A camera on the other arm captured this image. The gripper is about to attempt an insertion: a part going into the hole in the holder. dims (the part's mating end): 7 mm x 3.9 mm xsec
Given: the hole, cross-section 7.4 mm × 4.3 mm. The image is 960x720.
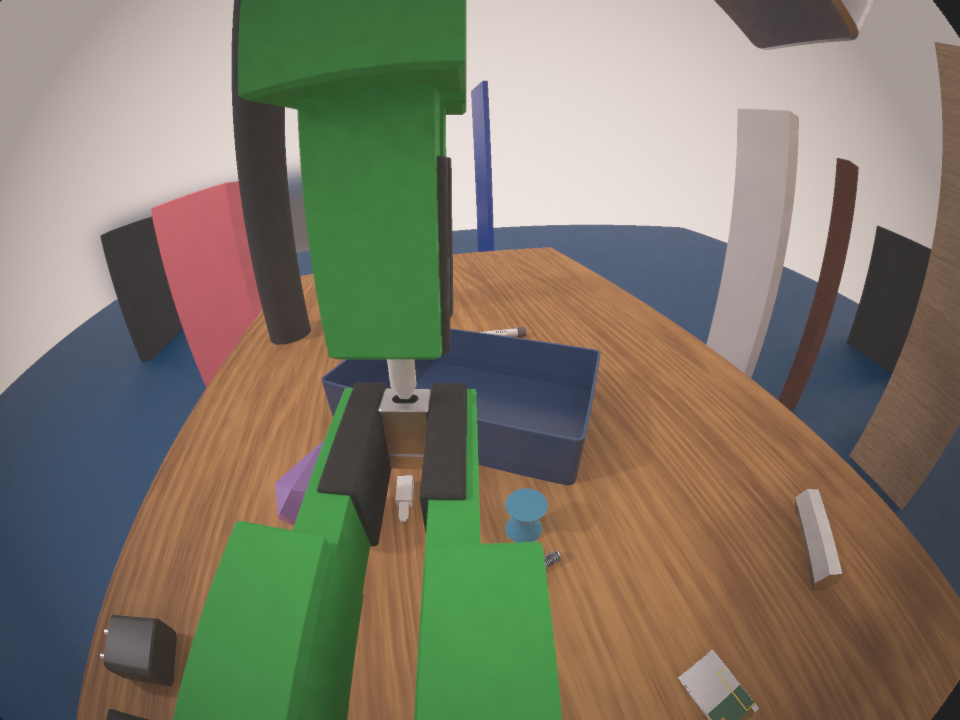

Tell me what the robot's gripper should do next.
It's lined up and straight, so slide it straight in.
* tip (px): (405, 396)
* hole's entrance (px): (405, 398)
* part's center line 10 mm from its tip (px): (401, 365)
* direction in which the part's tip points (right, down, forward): [0.00, 0.86, 0.51]
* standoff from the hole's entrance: 0.7 mm
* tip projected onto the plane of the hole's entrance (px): (405, 398)
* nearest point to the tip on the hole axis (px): (405, 396)
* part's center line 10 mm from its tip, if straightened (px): (401, 365)
